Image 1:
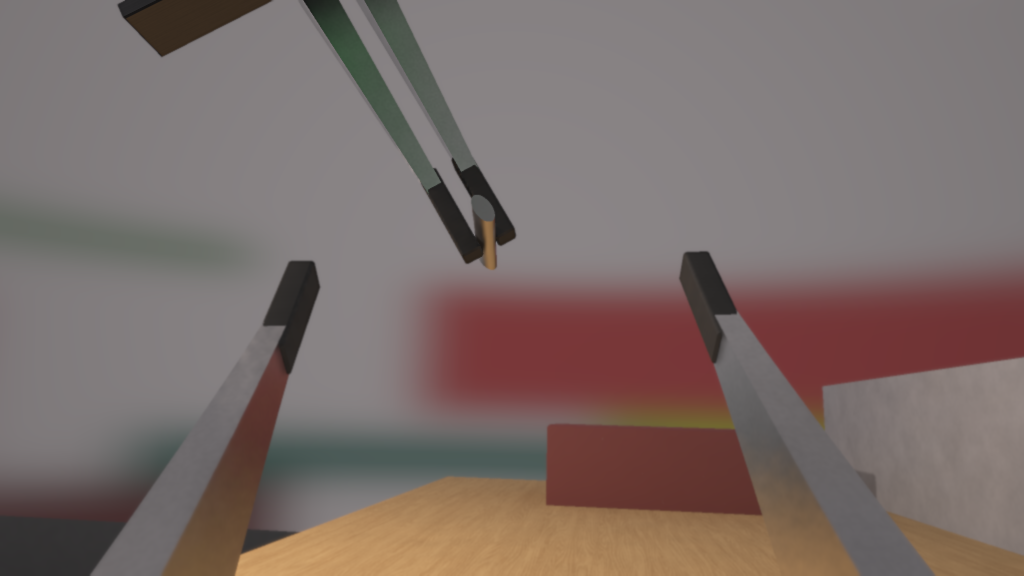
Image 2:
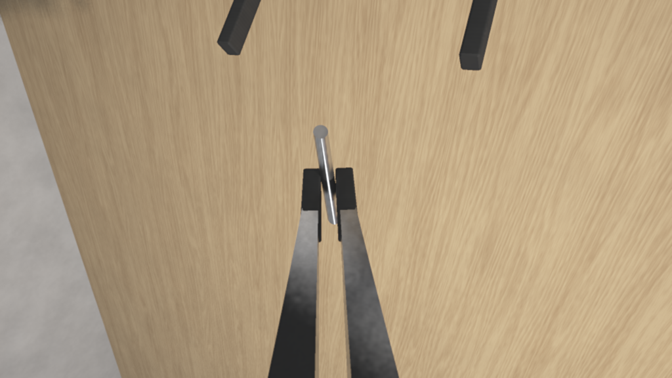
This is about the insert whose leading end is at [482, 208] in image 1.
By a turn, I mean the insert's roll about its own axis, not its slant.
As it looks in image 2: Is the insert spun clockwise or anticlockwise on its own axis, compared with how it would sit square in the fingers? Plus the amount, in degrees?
6° anticlockwise

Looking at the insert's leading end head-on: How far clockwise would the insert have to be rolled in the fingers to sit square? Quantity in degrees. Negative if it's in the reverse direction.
6

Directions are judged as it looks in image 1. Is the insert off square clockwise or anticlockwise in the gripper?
Anticlockwise
